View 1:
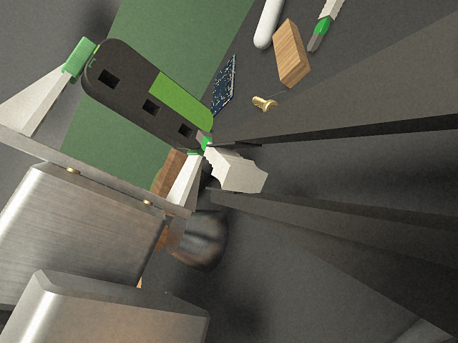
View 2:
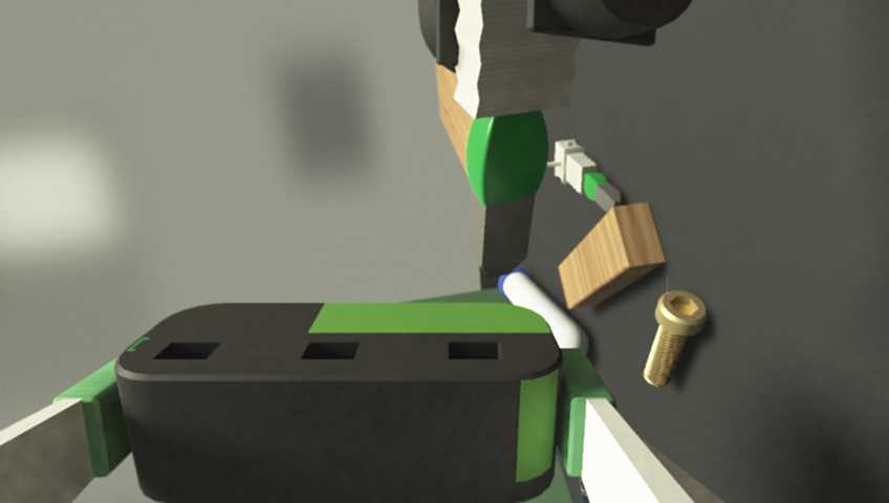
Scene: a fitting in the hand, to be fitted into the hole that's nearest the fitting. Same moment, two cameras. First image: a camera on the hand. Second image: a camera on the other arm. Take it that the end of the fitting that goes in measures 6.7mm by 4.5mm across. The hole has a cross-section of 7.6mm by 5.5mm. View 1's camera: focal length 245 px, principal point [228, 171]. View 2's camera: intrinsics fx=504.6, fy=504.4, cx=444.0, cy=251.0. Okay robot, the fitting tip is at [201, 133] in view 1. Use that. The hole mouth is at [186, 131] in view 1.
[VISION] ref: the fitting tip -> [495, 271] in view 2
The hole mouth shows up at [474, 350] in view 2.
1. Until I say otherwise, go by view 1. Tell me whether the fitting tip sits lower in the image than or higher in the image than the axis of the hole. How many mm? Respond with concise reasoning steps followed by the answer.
Tip at [201, 133], hole at [186, 131]
Gap along the axis ≈ 12.3 mm
Pushed straight in, it lands at [190, 133]
Its miss has a component of 2.4 px toward the bottom of the picture
Scale that way ≈ 1.86 px/mm
Offset = 2.4 / 1.86 = 1.3 mm
Answer: lower, 1.3 mm
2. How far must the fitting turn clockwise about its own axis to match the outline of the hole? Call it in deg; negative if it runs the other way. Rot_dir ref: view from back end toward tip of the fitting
+19
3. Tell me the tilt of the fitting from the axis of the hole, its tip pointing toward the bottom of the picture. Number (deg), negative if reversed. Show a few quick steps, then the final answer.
Tip at [201, 133]
50 mm back along its center line: [243, 178]
If it were straight, that would be at [270, 132]
The difference has a component of 44.7 px toward the bottom of the picture
At about 2.92 px/mm, that's 44.7 / 2.92 = 15.3 mm
Its back end leans asin(15.3 / 50) = 18° that way, so its tip points toward the top of the picture
Answer: -18
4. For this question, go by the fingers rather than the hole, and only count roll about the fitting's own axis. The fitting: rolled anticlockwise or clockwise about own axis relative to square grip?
clockwise
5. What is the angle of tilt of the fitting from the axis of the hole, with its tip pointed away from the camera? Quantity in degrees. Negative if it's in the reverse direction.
+12
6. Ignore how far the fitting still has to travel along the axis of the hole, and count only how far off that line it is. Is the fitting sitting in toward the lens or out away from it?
out
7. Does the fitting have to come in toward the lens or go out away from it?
in
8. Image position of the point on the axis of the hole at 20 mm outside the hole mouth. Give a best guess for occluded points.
[204, 130]
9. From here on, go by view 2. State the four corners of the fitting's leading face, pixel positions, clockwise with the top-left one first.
[482, 269], [503, 264], [509, 273], [488, 278]
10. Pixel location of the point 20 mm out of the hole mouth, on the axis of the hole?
[477, 219]
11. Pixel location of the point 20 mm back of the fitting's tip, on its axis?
[507, 142]
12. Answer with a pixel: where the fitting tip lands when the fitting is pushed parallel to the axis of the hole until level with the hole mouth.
[493, 349]
